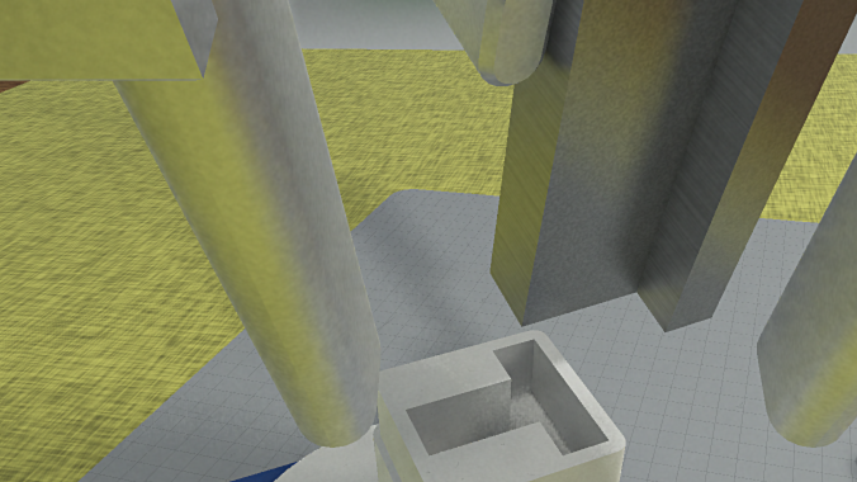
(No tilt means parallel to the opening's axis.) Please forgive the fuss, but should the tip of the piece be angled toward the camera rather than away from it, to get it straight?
Yes
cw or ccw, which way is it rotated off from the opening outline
ccw
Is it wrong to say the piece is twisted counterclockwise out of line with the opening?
No
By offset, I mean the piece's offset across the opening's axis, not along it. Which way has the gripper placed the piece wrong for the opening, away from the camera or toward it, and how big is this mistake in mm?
Away from the camera, 7 mm.
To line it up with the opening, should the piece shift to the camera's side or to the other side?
the camera's side
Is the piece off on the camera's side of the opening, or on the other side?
the other side
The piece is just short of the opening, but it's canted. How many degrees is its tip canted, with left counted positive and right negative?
+6°
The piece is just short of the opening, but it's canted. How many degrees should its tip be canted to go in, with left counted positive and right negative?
-6°
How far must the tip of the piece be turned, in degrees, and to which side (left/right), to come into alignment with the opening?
6 degrees, right
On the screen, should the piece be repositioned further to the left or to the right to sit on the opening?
It should be repositioned further to the left.
